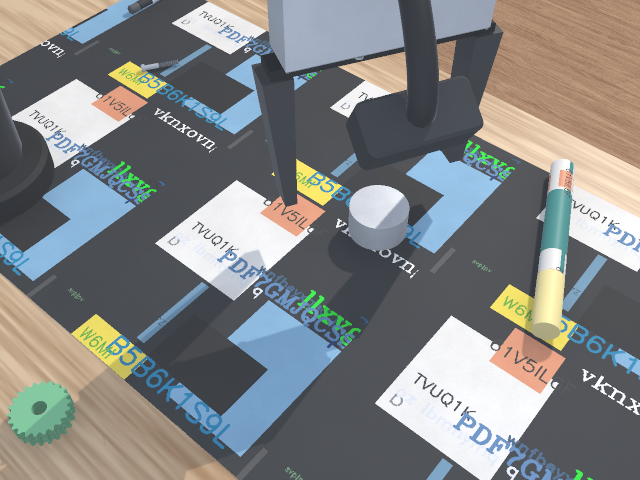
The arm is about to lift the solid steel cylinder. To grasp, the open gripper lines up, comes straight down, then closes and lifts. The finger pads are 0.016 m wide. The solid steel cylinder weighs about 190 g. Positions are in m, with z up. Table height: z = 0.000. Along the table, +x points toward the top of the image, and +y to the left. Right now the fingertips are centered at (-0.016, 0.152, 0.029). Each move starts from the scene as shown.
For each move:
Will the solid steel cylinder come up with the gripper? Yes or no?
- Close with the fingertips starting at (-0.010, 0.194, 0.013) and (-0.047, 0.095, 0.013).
Yes
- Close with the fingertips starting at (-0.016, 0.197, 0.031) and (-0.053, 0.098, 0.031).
No
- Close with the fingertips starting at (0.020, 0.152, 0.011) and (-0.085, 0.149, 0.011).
Yes
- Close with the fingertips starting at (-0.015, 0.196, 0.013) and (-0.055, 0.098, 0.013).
Yes
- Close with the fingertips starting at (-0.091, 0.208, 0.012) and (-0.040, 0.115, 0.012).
No
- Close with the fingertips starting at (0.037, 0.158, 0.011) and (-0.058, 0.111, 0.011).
No
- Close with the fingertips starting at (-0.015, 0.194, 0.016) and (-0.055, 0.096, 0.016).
Yes
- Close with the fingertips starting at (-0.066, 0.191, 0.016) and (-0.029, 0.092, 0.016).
Yes
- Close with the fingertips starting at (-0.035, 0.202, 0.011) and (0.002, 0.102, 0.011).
No
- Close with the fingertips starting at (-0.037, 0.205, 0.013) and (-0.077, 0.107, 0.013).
No
